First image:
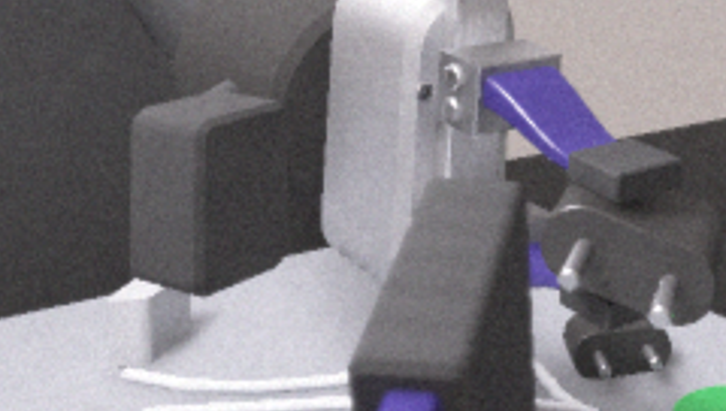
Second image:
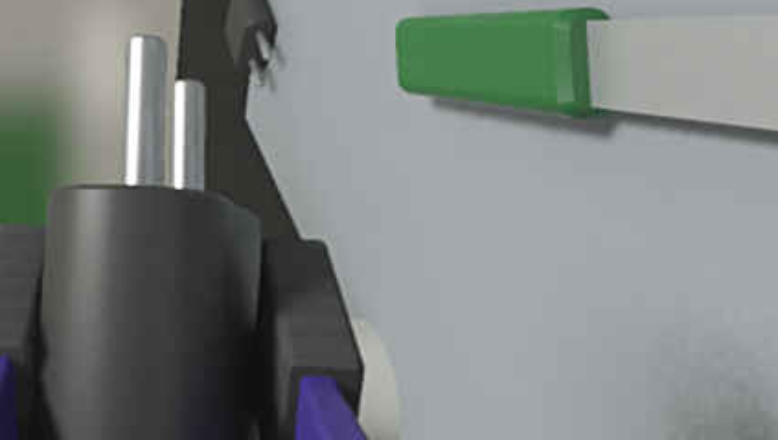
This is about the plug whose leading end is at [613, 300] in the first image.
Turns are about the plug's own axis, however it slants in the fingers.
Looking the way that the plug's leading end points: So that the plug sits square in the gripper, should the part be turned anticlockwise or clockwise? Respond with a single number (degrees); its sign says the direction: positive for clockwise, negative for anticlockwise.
15.2

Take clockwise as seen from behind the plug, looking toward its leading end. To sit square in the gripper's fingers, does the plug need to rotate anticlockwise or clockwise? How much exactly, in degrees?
15.2 deg clockwise

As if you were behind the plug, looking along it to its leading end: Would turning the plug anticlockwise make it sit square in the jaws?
no
